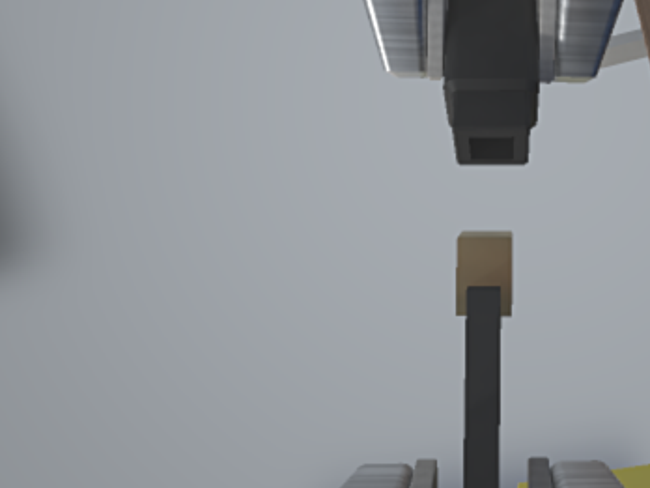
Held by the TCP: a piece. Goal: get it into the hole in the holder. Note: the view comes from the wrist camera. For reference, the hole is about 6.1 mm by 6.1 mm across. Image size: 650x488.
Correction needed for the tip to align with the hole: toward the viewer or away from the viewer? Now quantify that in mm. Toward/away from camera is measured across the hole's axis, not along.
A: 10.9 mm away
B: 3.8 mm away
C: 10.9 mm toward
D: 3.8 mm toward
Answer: A
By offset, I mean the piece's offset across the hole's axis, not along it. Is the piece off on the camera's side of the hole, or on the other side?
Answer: the camera's side
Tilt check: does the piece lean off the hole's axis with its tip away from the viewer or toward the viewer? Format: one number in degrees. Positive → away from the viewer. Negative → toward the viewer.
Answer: -29.0
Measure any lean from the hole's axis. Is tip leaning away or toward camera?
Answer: toward
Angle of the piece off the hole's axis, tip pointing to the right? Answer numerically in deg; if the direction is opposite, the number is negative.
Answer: 0.2
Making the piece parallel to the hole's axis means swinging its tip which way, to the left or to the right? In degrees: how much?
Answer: left, 0.2°
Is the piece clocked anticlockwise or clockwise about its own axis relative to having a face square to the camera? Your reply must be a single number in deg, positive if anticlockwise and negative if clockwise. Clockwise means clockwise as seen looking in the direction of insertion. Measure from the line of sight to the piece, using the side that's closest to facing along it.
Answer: 2.1
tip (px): (485,233)
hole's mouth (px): (491,148)
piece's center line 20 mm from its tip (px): (483,430)
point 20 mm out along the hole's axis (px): (491,294)
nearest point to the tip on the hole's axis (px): (491,269)
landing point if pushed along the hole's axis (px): (487,103)
